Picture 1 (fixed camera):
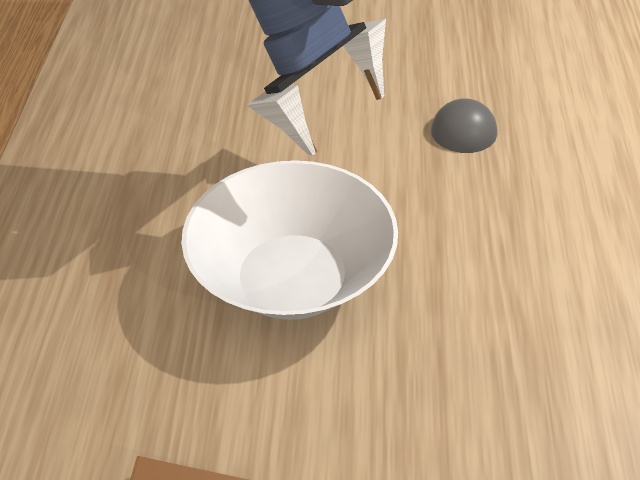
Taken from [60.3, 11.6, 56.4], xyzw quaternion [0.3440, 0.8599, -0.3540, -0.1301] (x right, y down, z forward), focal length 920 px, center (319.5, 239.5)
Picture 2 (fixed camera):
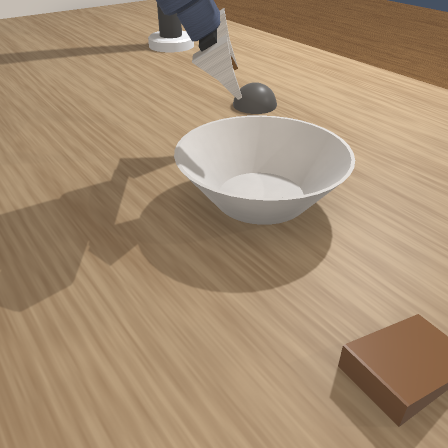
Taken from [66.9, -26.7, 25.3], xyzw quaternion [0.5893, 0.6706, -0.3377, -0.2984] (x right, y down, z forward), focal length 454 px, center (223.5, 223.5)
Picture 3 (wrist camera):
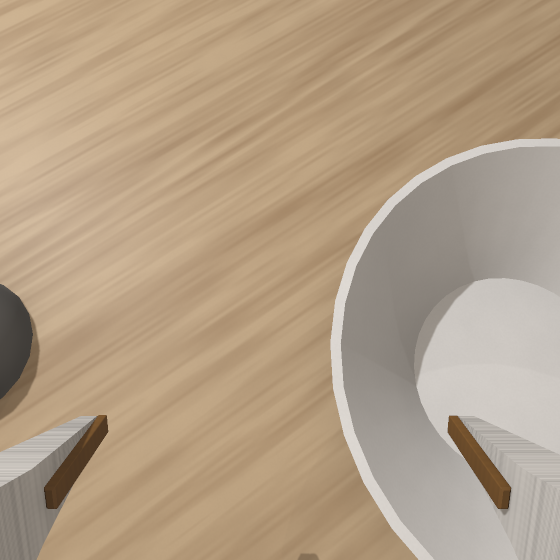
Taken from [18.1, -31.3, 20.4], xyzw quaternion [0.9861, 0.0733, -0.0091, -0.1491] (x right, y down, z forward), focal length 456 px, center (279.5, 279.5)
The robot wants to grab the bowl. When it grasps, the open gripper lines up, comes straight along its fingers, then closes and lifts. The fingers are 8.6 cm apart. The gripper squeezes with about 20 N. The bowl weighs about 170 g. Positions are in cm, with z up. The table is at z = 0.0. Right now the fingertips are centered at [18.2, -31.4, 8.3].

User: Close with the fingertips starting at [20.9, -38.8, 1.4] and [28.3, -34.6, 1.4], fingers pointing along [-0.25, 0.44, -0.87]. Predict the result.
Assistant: A finger hits the bowl on the way in.
